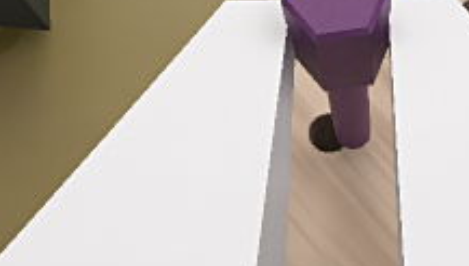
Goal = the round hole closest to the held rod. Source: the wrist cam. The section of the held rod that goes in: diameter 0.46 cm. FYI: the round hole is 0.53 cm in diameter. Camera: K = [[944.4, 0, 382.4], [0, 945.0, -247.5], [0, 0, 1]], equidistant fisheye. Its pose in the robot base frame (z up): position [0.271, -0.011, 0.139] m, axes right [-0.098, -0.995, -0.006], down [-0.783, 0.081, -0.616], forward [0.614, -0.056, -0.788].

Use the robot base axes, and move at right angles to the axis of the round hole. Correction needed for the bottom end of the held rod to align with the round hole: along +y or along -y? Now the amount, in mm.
+y, 3.1 mm

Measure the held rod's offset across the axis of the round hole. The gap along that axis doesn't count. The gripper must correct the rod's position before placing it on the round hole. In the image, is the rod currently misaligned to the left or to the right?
To the right

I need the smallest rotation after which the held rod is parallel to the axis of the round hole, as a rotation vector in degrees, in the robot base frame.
[0, 0, 0]

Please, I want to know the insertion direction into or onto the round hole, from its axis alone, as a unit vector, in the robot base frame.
[0.00, 0.00, -1.00]

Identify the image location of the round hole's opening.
(329, 133)

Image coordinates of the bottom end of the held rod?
(353, 132)

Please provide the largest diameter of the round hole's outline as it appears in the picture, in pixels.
41 px

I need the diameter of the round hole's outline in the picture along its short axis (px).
38 px

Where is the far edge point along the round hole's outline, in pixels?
(325, 114)

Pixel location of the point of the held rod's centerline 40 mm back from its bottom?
(338, 19)

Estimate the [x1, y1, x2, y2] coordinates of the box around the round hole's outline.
[308, 113, 349, 152]

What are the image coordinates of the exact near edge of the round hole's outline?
(332, 152)

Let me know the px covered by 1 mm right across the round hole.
7.7

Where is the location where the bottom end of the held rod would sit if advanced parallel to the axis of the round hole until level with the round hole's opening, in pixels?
(353, 132)
